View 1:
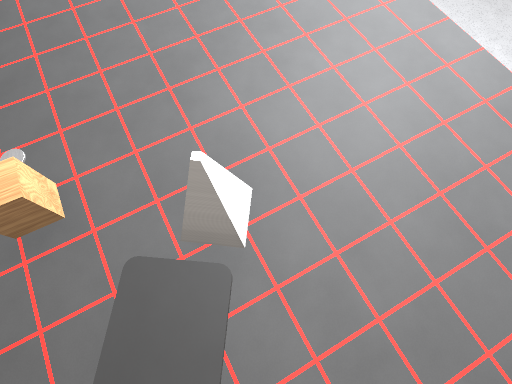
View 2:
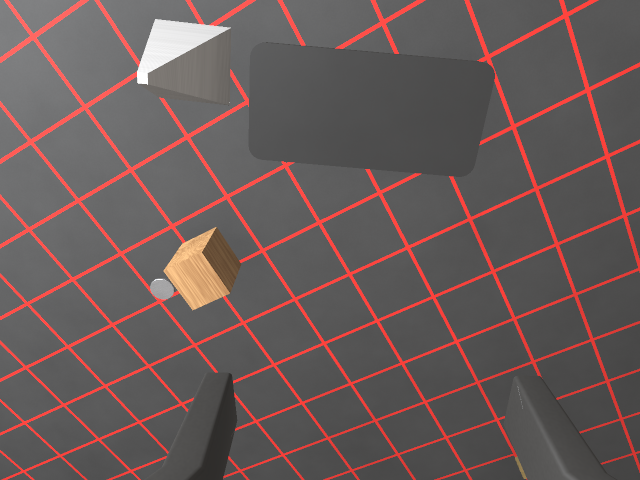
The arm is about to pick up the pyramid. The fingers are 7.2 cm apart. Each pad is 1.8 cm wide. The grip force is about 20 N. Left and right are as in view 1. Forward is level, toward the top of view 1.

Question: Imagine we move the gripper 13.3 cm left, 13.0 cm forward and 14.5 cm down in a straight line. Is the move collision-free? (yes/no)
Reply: yes
